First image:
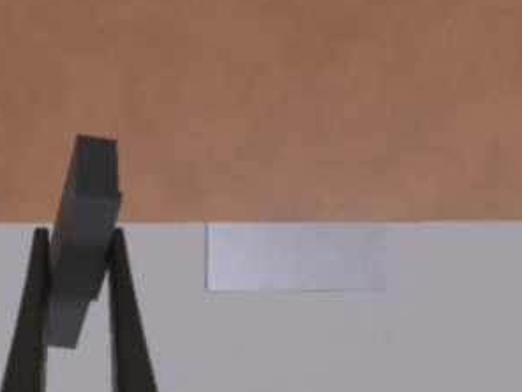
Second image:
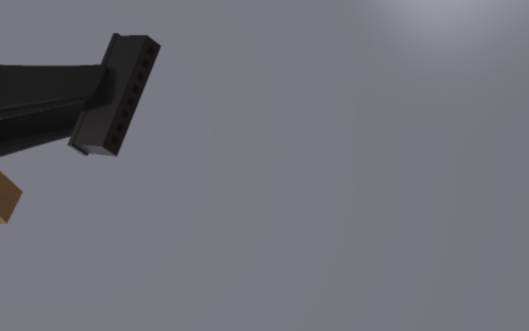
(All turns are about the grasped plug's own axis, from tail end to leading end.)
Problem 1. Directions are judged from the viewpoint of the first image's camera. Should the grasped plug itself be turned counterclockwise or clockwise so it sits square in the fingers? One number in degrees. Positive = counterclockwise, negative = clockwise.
11
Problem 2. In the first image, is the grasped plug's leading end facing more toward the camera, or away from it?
Away
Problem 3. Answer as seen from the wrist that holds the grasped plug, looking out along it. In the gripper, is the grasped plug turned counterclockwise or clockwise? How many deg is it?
11° clockwise
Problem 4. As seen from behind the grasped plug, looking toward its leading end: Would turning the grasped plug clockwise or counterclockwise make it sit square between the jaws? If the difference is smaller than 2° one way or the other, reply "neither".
Counterclockwise
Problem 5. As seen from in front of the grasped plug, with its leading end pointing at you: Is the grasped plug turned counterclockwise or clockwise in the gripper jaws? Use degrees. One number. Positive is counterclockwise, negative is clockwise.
11
